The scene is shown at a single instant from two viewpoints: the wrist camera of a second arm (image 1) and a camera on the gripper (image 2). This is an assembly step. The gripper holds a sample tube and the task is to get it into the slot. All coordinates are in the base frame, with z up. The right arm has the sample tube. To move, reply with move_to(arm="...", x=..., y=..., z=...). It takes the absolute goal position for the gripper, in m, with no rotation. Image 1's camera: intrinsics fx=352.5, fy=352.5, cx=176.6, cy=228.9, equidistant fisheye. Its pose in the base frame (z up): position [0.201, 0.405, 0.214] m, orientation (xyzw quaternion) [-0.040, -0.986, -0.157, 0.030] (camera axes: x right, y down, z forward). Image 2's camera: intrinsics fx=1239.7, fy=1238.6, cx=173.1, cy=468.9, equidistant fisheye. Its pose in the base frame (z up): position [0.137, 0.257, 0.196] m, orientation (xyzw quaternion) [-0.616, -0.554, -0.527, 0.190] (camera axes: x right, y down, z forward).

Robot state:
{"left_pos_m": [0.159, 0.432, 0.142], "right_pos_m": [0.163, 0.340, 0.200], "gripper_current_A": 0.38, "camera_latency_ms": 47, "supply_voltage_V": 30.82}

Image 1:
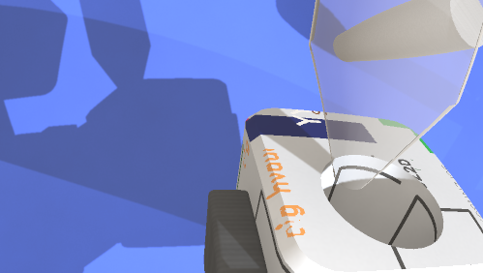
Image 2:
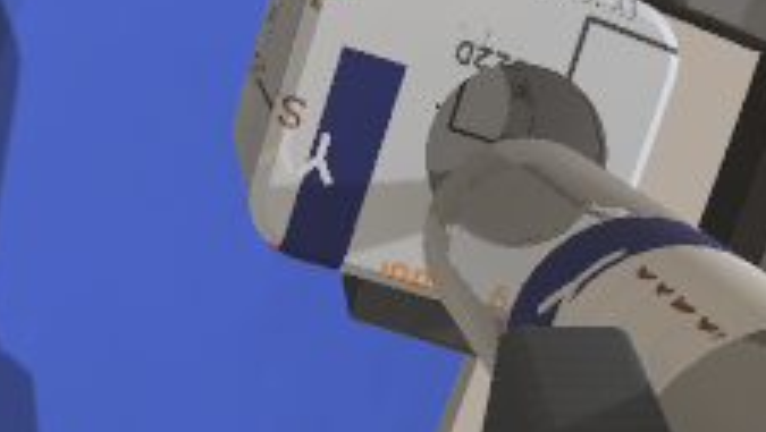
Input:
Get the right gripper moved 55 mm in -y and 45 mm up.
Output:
move_to(arm="right", x=0.163, y=0.285, z=0.245)
